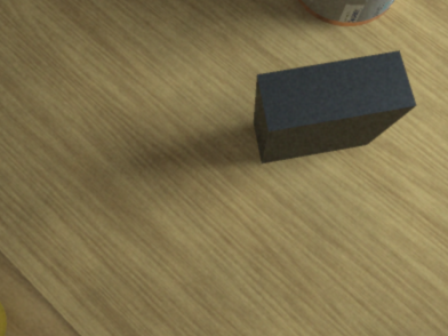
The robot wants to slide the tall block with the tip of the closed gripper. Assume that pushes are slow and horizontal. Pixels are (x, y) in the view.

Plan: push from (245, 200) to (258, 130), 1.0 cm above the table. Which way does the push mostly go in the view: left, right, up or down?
up

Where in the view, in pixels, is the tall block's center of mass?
(320, 115)

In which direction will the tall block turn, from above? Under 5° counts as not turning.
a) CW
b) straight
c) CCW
a
